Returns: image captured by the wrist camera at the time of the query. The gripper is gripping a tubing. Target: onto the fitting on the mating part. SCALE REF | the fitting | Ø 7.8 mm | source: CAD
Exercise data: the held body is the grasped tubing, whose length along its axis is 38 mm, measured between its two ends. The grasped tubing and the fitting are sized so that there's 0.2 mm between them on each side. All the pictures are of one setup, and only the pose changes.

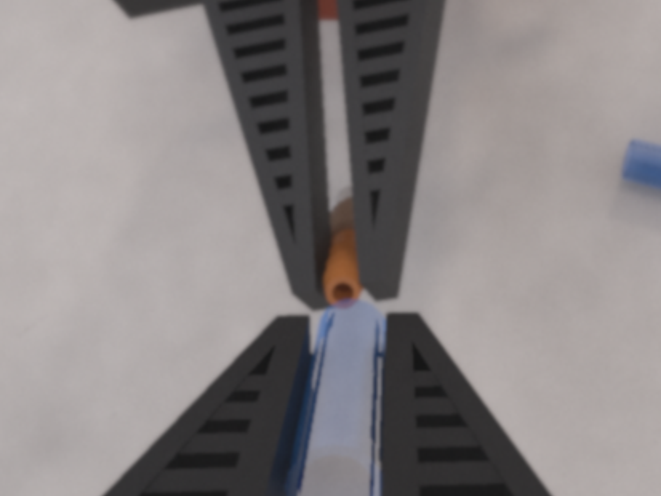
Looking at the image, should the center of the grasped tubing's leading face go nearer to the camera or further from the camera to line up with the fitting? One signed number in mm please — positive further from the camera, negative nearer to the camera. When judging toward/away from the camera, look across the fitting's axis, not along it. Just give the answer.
+4

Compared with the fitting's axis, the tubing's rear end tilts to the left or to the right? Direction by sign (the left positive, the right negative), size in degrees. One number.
0
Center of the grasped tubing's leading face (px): [352, 330]
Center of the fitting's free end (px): [342, 292]
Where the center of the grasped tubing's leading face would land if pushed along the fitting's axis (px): [358, 274]

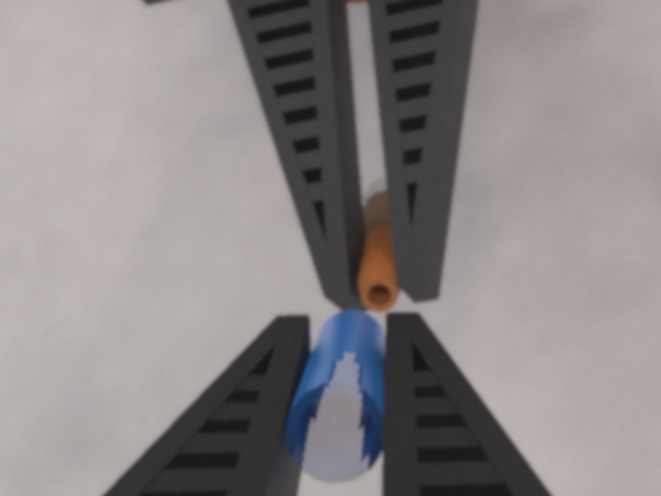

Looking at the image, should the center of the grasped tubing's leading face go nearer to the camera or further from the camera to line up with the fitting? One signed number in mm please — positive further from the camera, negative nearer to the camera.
-3

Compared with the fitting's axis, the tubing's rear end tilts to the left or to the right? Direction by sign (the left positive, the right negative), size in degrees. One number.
0
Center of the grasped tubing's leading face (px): [351, 344]
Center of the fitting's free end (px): [379, 295]
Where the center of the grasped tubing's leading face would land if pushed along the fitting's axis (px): [356, 311]

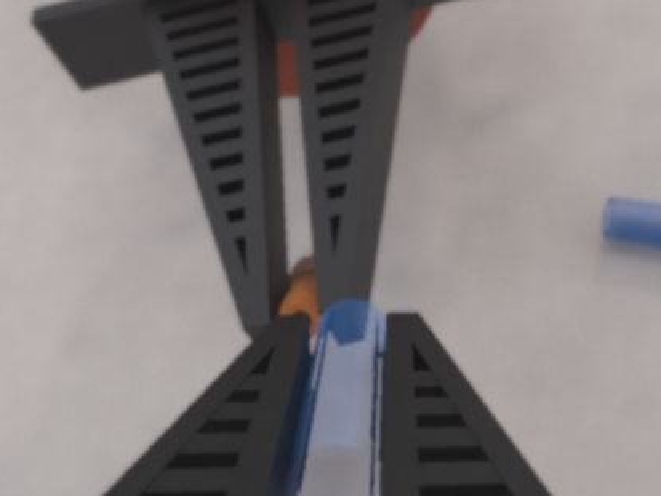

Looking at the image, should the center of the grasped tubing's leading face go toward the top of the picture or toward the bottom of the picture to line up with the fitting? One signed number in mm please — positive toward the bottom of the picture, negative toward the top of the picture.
0

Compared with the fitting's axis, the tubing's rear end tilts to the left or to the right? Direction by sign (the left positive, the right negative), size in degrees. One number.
+2
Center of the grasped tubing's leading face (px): [352, 330]
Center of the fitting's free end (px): [300, 322]
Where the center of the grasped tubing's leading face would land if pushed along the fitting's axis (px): [353, 322]

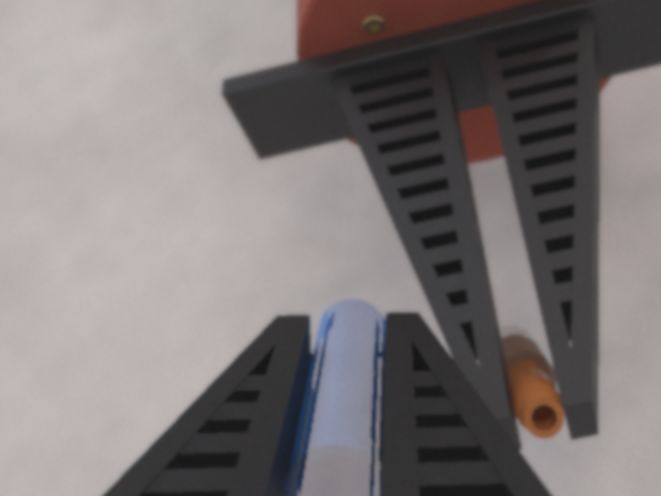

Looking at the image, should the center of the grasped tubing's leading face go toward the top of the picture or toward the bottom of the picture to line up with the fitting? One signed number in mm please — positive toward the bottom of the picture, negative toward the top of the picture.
+13

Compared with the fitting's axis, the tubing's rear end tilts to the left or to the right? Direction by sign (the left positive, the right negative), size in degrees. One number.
-2
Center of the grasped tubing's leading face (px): [352, 330]
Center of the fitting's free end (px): [544, 418]
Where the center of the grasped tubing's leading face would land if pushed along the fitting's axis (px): [353, 329]

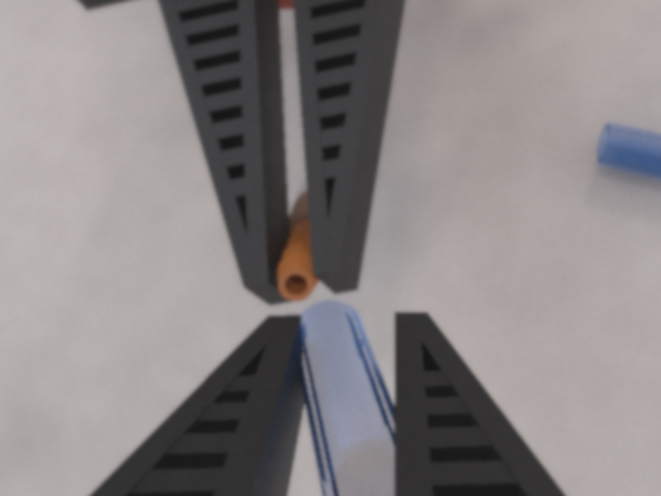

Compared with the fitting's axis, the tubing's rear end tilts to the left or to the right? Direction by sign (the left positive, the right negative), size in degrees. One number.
-11
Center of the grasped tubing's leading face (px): [327, 332]
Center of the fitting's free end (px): [296, 284]
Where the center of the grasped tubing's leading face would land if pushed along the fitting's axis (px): [335, 287]

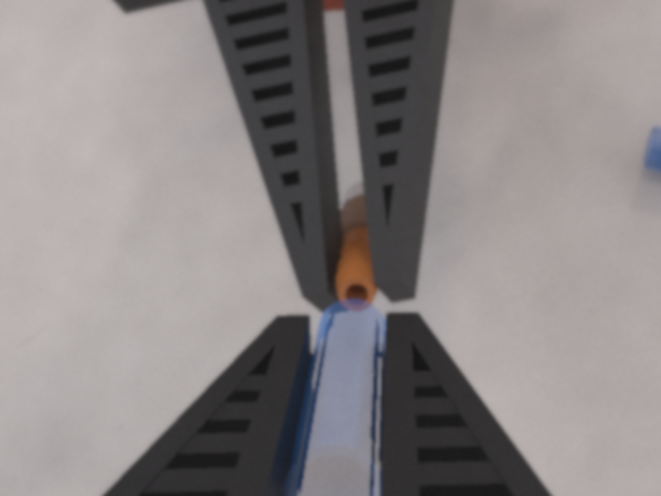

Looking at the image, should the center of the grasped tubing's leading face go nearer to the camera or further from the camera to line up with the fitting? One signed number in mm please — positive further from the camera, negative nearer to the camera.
0

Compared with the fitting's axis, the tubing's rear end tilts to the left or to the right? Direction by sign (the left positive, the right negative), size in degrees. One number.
0
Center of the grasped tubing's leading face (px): [352, 330]
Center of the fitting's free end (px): [356, 294]
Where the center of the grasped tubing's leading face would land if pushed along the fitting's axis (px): [356, 294]

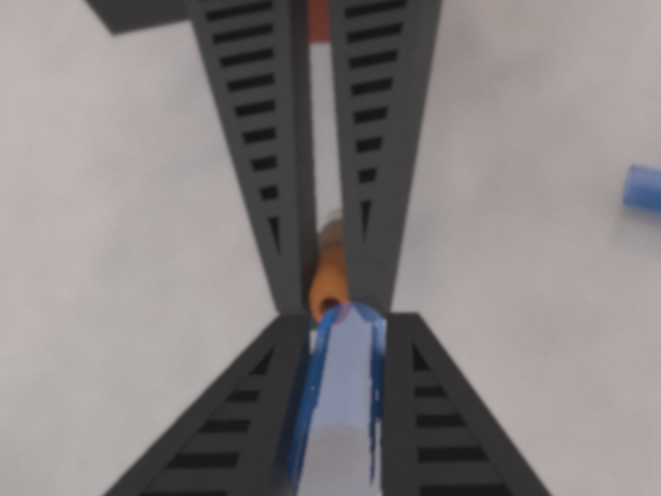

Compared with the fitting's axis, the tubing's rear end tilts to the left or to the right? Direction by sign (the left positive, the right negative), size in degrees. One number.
0
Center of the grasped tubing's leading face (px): [351, 335]
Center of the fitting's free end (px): [330, 308]
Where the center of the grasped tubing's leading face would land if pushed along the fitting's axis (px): [354, 308]
